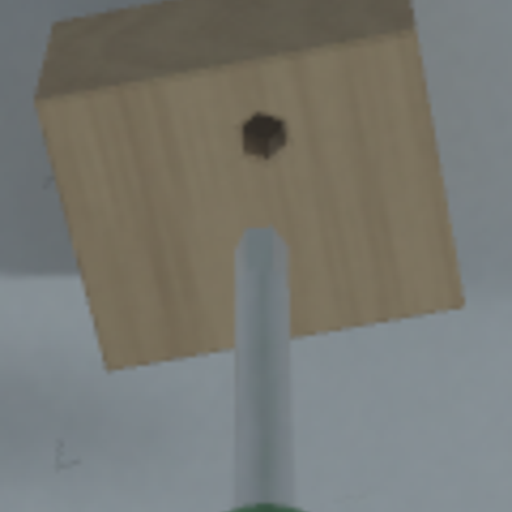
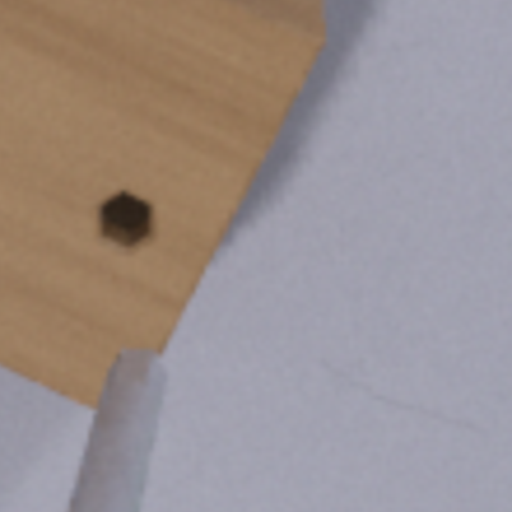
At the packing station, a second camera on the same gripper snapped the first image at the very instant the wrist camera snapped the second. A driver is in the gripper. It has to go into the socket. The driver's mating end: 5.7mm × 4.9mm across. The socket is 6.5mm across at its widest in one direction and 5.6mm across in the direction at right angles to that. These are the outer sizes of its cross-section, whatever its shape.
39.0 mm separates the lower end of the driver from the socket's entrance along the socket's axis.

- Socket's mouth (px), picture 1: (263, 138)
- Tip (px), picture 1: (261, 246)
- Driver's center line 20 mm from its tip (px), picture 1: (262, 341)
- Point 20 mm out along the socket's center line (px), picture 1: (263, 205)
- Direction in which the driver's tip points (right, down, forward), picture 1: [-0.01, -0.49, 0.87]
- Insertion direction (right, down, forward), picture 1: [-0.01, -0.46, 0.89]
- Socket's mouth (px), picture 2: (124, 221)
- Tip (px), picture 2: (137, 372)
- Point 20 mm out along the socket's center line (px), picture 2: (113, 282)
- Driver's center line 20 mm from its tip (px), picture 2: (118, 451)
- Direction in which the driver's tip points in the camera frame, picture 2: [0.17, -0.25, 0.95]
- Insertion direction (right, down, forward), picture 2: [0.13, -0.27, 0.95]
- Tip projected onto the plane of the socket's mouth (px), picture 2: (156, 242)
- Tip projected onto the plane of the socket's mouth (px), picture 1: (261, 107)

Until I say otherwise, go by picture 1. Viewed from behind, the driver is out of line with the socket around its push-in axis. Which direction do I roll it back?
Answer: Clockwise

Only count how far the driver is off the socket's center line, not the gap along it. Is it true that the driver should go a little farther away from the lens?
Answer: Yes

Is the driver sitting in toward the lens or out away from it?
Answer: in

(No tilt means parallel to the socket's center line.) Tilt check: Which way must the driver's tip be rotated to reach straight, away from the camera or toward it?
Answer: The tip must be rotated 2° away from the camera.

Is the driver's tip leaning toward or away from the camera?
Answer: It's leaning toward the camera.
